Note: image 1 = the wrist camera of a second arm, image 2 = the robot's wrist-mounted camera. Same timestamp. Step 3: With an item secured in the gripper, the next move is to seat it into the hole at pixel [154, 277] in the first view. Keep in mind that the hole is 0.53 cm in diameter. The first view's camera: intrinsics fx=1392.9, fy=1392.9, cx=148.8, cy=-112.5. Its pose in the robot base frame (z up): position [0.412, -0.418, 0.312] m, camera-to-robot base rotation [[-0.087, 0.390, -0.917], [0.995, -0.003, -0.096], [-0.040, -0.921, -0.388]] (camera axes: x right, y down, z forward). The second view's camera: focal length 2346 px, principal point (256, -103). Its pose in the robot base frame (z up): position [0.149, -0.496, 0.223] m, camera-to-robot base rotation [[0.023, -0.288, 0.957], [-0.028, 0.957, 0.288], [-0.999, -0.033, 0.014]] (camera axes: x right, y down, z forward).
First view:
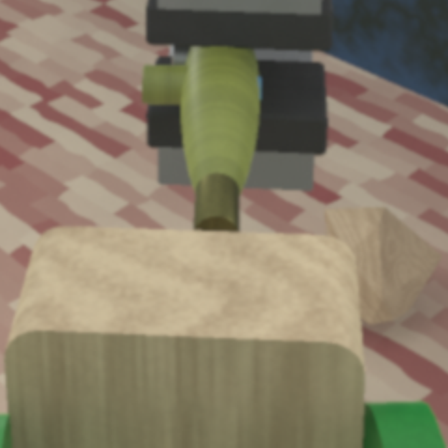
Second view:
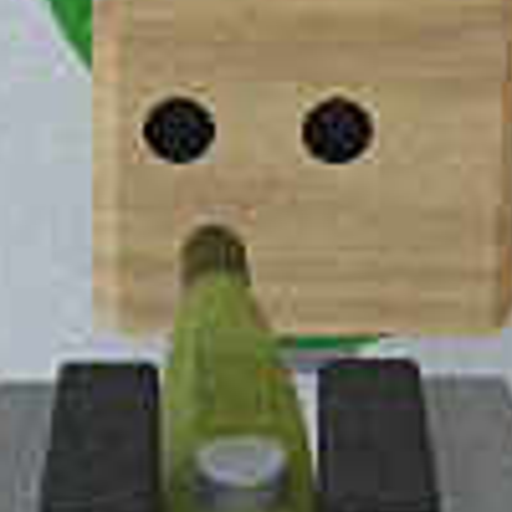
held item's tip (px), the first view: (216, 235)
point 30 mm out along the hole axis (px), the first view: (177, 109)
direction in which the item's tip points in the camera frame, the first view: [-0.06, 0.31, -0.95]
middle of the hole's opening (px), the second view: (179, 130)
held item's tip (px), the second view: (213, 254)
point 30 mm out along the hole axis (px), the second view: (169, 316)
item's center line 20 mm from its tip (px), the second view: (226, 386)
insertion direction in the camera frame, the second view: [-0.01, -0.29, 0.96]
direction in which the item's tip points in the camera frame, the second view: [-0.06, -0.26, 0.96]
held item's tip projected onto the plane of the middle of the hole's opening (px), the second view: (213, 193)
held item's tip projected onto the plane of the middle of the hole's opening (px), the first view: (211, 303)
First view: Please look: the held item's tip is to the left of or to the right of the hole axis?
right
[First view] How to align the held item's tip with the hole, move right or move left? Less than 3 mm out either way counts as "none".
left
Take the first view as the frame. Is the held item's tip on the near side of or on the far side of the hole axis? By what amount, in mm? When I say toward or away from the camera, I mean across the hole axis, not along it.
far side, 2 mm
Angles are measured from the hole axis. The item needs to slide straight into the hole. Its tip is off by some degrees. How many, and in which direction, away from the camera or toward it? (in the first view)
3 degrees, toward the camera.
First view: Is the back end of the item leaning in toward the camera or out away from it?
away
